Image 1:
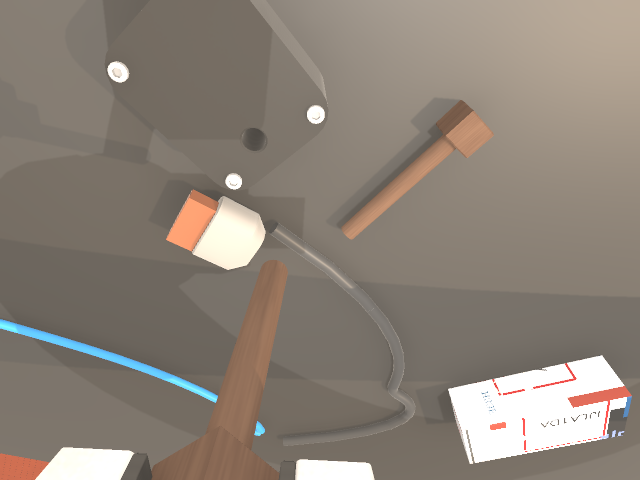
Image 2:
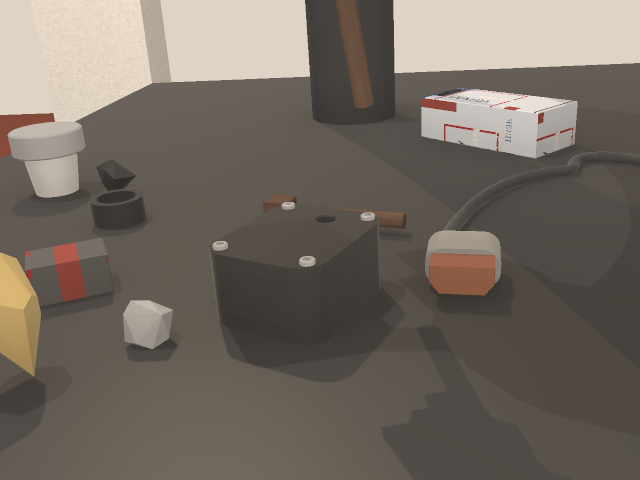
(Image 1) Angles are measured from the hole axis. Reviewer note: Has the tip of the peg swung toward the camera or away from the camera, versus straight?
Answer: The tip has swung 9.3° away from the camera.
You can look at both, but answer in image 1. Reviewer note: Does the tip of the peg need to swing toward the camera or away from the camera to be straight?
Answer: The tip needs to swing 9.3° toward the camera.
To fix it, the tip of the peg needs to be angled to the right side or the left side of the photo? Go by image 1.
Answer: It needs to be angled to the left side.
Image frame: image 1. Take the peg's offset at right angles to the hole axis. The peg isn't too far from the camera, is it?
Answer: Yes, it is.
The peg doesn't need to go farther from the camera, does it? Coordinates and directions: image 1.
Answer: No, it doesn't.
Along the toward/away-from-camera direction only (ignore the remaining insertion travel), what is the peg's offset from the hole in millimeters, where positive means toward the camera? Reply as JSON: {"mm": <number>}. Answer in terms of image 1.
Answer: {"mm": -19.0}
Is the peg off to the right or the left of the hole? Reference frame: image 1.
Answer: It's off to the right.
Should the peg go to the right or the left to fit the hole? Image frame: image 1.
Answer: It should go to the left.
